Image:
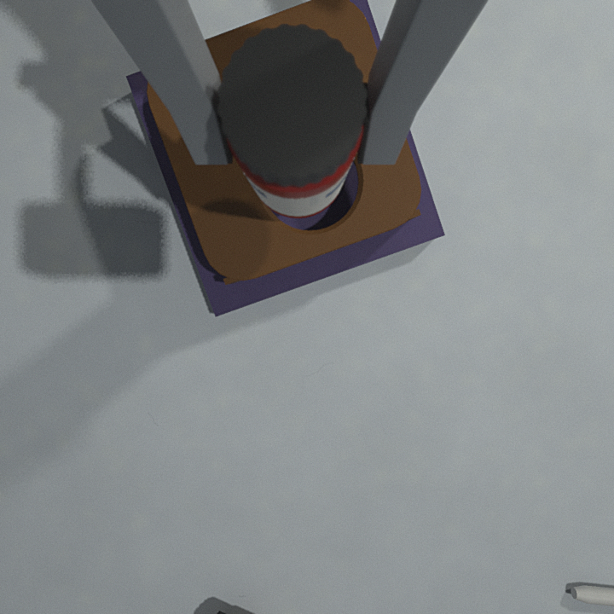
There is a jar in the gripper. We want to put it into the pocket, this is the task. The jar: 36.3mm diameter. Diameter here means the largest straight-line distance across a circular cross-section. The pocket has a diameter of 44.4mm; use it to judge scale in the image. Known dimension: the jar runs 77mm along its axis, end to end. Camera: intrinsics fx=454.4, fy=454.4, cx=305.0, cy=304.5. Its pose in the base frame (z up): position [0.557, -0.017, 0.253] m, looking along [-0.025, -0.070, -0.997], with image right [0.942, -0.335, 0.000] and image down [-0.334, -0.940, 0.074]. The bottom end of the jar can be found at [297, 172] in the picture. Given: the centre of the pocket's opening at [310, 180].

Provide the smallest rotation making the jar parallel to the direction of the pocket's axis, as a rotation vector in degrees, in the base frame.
[0, 0, 0]
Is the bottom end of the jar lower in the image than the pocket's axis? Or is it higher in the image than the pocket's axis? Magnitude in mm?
1.8 mm lower
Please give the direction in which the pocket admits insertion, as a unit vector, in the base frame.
[0.00, 0.00, -1.00]
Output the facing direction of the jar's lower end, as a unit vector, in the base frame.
[0.00, 0.00, -1.00]
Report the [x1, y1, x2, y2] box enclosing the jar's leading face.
[257, 131, 338, 213]
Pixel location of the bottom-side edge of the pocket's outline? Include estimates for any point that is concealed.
[310, 230]
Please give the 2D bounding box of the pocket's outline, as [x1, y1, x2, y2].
[261, 130, 358, 230]
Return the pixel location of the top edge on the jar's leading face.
[297, 131]
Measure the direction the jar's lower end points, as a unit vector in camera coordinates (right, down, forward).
[0.00, -0.08, 1.00]
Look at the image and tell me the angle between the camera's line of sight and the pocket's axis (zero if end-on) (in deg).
11
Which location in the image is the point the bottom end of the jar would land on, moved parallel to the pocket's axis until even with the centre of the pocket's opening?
[298, 184]
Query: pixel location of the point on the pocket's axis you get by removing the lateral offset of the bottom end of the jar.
[310, 168]
